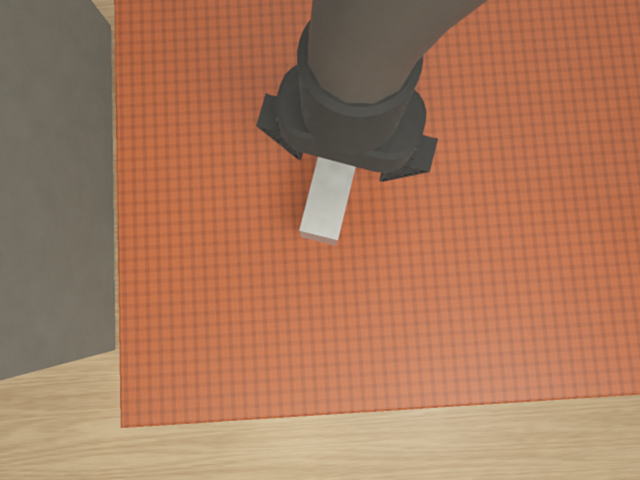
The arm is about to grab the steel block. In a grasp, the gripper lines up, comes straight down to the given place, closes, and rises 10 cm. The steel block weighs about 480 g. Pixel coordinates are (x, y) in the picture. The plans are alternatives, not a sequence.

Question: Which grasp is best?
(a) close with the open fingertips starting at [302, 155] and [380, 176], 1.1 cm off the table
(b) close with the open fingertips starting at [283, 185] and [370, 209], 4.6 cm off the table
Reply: (a)

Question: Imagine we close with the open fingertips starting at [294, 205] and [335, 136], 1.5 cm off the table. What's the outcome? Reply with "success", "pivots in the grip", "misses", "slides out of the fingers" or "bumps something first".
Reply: slides out of the fingers

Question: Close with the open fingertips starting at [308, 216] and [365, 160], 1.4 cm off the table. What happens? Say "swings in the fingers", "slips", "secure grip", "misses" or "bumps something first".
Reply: bumps something first
